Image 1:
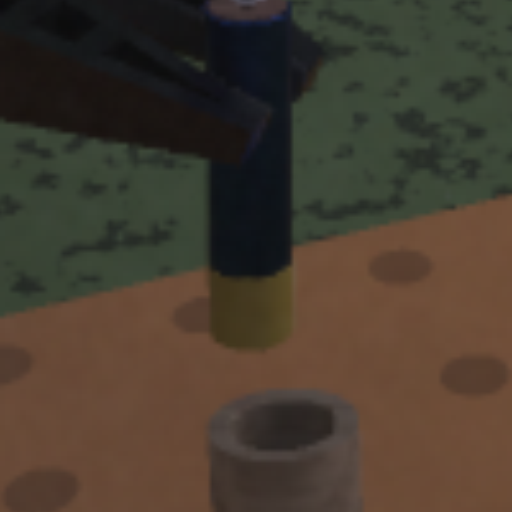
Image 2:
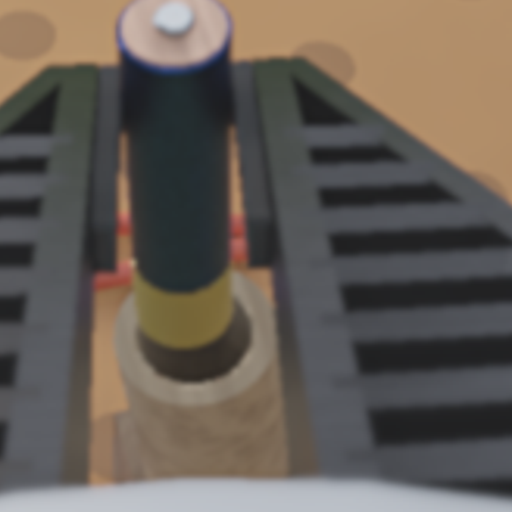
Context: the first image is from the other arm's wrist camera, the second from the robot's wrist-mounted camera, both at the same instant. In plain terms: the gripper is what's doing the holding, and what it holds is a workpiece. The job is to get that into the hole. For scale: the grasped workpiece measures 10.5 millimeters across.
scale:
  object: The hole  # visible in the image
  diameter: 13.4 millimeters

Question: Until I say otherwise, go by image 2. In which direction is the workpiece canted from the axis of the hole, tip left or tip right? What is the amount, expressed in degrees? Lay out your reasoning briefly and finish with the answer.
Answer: Tip at x=183, y=309
30 mm back along its center line: x=177, y=129
If it were straight, that would be at x=156, y=146
The difference has a component of 24.3 px right
At about 10.6 px/mm, that's 24.3 / 10.6 = 2.3 mm
Its tail end leans asin(2.3 / 30) = 4° that way, so its tip points left
So: 4° left

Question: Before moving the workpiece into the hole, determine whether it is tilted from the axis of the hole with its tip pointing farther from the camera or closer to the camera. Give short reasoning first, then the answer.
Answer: If it were straight, the workpiece would be seen about 31° from end-on
It's seen about 35° from end-on
Its tail end leans 35 - 31 = 4° farther from the camera, so its tip points closer to the camera
So: closer

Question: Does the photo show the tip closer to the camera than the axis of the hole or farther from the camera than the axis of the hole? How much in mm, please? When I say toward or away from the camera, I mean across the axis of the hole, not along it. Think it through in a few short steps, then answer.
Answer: Image 2: tip at x=183, y=309, hole at x=195, y=333
Image 1: tip at x=251, y=331, hole at x=283, y=423
Let g be the gap along the axis, d the offset away from image 2's camera, and s the offset to the right in image 2
s ≈ -0.8 mm
In image 2 it looks 2.7 mm out along the axis: 0.51 g + 0.86 d = 2.7
In image 1 it looks 11.3 mm out along the axis: 0.89 g - 0.13 d - 0.44 s = 11.3
Solving: g = 11.7 mm, d = -3.8 mm
So: 3.8 mm closer
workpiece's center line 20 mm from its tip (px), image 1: x=249, y=186
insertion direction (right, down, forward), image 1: [0.03, 0.98, 0.20]
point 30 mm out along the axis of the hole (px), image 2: x=170, y=185
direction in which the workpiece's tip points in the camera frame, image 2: [0.01, 0.74, 0.67]
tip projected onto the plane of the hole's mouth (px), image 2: x=192, y=362
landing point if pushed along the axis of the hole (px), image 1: x=255, y=418

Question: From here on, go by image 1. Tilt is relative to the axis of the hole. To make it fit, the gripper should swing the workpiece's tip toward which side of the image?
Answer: Right

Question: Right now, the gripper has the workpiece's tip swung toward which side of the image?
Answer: Left
